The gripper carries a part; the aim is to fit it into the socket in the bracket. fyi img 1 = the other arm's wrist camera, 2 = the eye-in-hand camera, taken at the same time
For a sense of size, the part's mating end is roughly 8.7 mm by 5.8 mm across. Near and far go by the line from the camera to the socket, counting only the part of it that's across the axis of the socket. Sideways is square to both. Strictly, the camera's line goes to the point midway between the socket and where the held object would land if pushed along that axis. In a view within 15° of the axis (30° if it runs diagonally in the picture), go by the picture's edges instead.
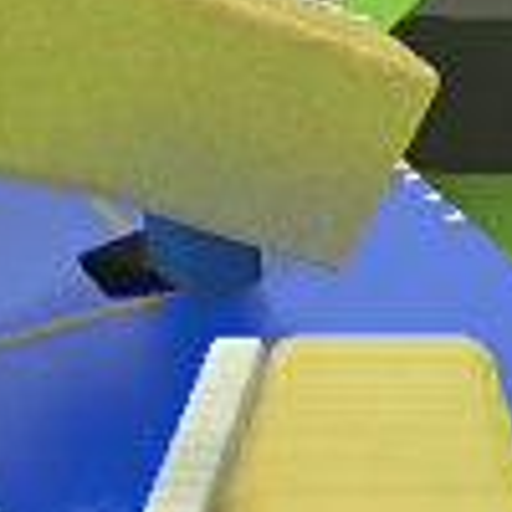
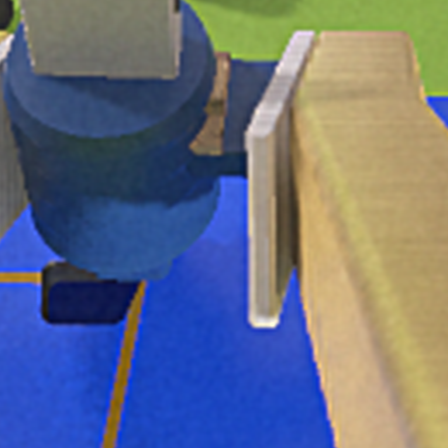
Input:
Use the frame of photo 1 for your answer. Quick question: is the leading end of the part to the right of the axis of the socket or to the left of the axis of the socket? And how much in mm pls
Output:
Right, 4.9 mm

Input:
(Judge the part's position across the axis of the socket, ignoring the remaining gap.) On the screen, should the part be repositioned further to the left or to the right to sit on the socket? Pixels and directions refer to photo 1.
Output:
It should be repositioned further to the left.

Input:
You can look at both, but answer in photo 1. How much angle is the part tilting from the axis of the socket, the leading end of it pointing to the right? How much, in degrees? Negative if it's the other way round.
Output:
5

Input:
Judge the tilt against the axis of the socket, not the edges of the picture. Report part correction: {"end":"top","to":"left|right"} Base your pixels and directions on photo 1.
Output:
{"end":"top","to":"right"}

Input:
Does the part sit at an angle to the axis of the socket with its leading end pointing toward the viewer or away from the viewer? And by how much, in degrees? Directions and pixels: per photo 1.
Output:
Away, 7°

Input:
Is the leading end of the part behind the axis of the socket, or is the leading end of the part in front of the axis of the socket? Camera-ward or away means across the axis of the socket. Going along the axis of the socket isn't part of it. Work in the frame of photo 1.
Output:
In front

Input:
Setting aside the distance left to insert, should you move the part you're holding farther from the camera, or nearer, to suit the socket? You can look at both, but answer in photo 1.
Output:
Farther

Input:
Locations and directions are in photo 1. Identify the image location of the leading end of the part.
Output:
[204, 267]

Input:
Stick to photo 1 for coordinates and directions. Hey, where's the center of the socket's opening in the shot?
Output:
[135, 266]

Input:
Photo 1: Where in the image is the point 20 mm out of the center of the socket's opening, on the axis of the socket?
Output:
[118, 17]

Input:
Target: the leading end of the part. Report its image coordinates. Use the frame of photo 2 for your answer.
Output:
[134, 252]

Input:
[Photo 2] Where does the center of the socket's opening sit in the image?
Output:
[88, 292]

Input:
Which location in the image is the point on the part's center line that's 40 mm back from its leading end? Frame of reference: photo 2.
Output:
[102, 10]

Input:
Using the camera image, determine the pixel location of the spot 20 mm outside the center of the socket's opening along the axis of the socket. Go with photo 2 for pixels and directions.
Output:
[54, 160]

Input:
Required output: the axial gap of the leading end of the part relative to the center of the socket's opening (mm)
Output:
0.7 mm

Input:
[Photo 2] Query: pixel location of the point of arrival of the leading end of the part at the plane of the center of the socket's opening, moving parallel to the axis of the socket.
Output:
[135, 256]

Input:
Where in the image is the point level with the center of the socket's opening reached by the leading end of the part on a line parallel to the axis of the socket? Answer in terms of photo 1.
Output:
[204, 275]
